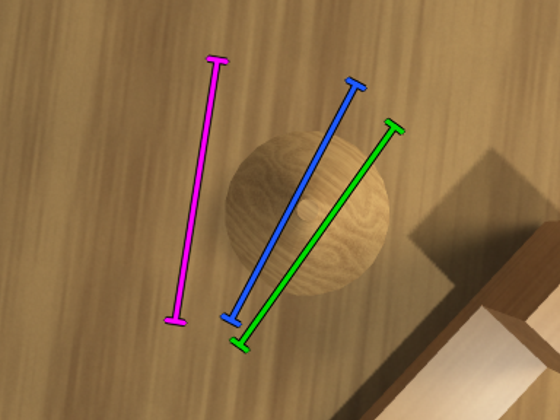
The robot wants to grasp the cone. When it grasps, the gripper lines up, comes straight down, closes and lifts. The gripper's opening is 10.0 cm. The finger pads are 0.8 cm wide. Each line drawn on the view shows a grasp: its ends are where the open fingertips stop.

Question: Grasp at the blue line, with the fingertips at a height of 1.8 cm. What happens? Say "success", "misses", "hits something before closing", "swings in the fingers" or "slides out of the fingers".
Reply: slides out of the fingers
